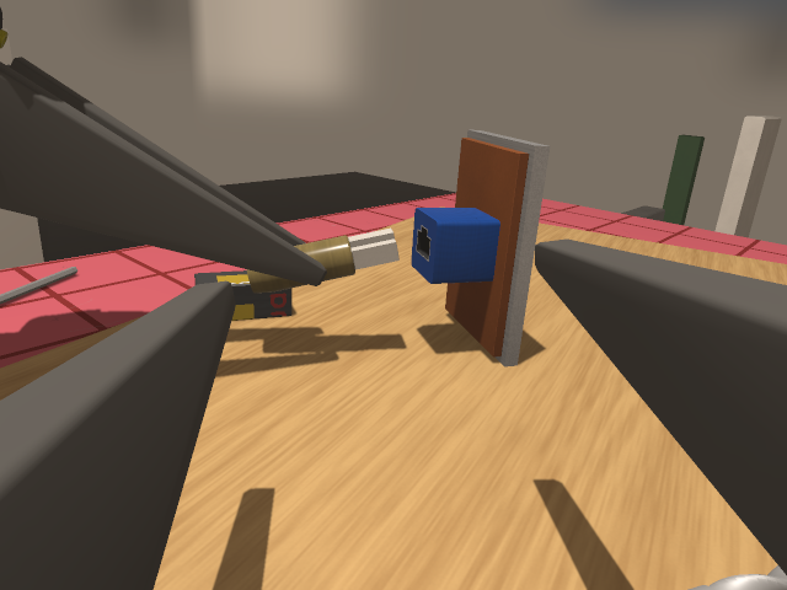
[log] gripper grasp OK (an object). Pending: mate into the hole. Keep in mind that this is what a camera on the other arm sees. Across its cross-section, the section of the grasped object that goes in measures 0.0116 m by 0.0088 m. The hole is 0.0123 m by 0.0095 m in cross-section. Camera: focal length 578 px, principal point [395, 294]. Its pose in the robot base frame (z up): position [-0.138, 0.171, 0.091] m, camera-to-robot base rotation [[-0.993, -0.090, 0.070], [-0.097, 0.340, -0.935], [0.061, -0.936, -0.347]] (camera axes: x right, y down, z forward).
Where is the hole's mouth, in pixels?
[423, 245]
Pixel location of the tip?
[395, 245]
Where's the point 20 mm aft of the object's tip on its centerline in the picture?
[336, 257]
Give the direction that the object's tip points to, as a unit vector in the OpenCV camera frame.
[0.97, -0.21, 0.09]
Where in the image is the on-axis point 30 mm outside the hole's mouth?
[337, 247]
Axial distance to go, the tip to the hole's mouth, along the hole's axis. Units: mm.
10.2 mm
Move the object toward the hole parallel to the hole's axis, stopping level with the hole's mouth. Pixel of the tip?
[423, 244]
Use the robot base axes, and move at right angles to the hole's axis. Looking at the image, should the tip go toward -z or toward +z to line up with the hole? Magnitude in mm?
-z, 0.1 mm
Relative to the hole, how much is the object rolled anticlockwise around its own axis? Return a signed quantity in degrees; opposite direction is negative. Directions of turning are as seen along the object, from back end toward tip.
-2
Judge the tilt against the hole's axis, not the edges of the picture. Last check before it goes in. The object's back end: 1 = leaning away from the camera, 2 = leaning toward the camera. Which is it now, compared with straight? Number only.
1
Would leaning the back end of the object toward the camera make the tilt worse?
No
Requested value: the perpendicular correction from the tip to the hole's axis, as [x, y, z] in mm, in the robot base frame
[0.1, -0.1, -0.1]
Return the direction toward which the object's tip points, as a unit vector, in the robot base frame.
[-0.94, -0.25, 0.23]
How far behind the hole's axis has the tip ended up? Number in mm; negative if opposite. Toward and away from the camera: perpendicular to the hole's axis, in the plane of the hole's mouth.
-0.2
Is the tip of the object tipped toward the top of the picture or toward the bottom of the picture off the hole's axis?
up
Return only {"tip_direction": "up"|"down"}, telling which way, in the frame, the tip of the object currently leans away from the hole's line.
{"tip_direction": "up"}
